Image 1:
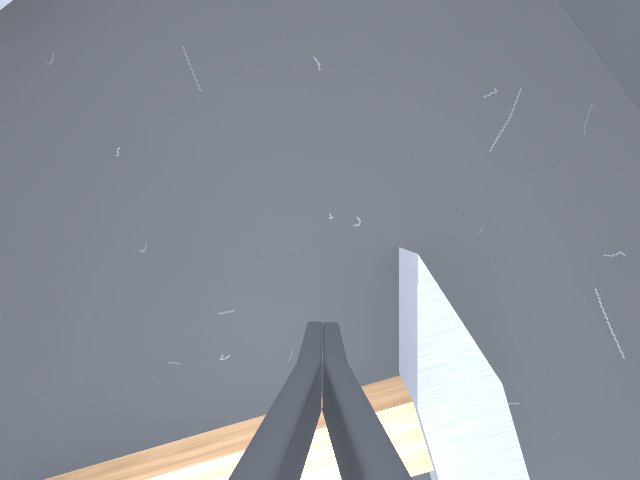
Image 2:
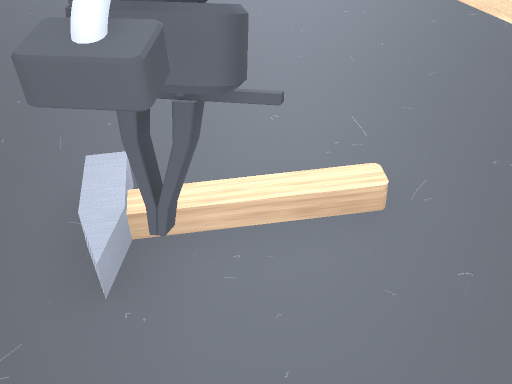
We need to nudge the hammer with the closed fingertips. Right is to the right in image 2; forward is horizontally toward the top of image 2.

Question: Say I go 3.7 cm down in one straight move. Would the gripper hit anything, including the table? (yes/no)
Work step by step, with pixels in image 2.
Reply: Path of the gripper's tip: (162, 229) to (170, 274)
Height above the table: 3.1 cm to -0.5 cm
After 2.8 cm, a finger hits the table at (174, 258).
Answer: yes
